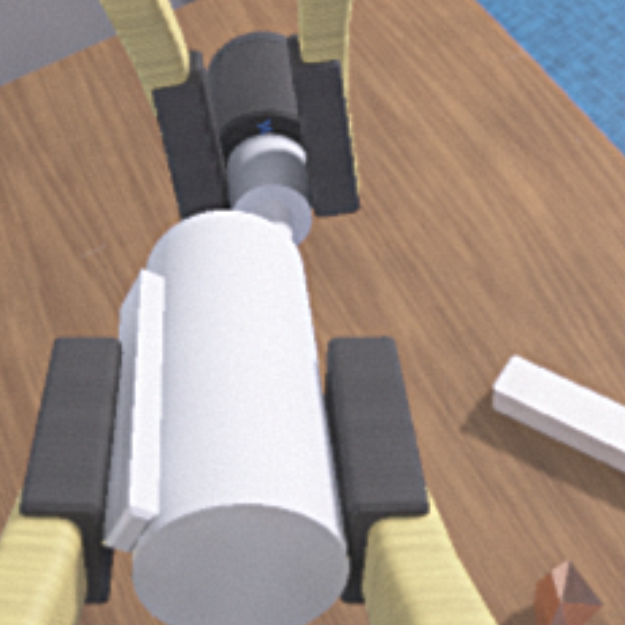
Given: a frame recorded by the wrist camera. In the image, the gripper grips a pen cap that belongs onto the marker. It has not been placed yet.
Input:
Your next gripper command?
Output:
Shift the pen cap 6.3 mm right and 11.9 mm farther from the camera. Then slide it straight on.
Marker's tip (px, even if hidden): [274, 256]
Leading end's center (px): [224, 276]
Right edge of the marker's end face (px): [288, 256]
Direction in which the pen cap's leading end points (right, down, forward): [-0.03, -0.46, 0.89]
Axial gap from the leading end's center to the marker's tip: 21.7 mm
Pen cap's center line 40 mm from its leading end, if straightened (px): [224, 535]
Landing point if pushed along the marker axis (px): [224, 183]
